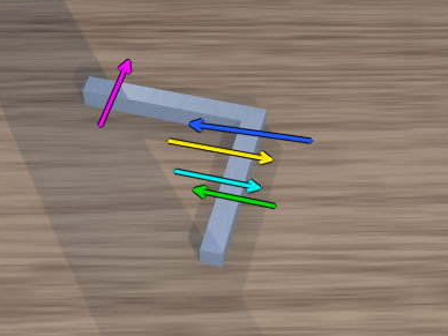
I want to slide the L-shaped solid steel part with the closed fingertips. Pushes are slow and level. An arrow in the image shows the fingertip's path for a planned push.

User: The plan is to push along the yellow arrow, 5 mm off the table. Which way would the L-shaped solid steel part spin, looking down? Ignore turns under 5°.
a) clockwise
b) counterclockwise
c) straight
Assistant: c
